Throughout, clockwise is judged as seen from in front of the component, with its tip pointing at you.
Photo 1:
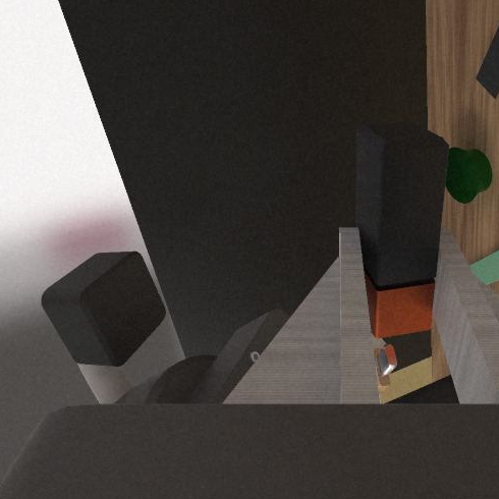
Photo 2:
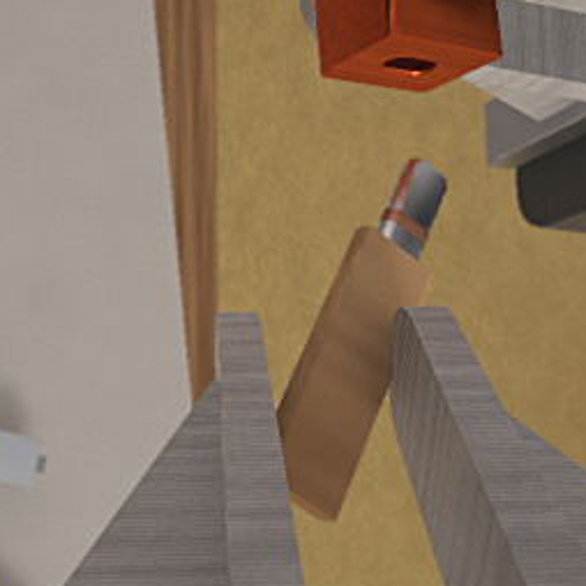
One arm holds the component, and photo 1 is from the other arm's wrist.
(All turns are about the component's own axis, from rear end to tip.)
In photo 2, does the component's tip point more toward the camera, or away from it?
away
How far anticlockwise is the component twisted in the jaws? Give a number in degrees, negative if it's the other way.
31
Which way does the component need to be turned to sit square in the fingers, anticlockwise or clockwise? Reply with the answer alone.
clockwise
